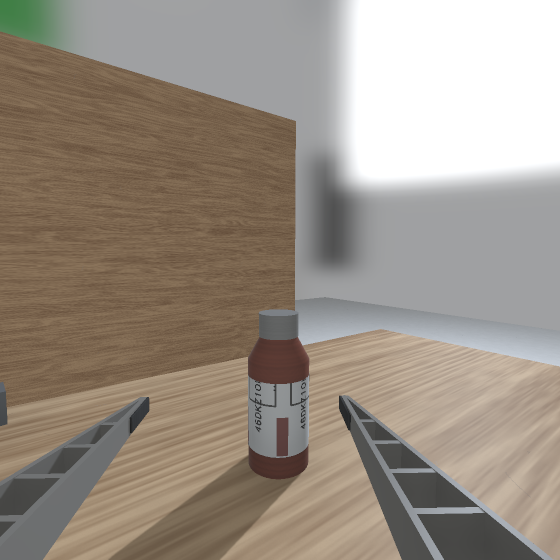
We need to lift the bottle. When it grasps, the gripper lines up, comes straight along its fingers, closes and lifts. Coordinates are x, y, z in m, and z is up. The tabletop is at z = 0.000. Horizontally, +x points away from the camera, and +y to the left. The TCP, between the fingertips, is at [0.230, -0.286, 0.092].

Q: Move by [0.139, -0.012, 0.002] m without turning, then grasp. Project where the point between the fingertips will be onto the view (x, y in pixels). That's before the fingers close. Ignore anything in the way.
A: [277, 324]

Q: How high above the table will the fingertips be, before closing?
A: 0.094 m

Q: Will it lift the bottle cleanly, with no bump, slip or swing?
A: Yes.

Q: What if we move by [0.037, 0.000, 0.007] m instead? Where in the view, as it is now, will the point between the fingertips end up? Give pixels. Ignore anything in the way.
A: [252, 357]

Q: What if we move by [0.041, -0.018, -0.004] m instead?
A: [288, 375]

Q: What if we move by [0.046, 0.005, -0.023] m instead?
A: [243, 406]

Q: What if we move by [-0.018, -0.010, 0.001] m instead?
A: [270, 423]

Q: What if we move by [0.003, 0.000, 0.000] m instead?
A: [245, 399]

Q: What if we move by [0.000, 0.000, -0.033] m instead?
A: [245, 484]

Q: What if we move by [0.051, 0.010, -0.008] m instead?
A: [236, 375]

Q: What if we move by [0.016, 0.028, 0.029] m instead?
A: [183, 321]
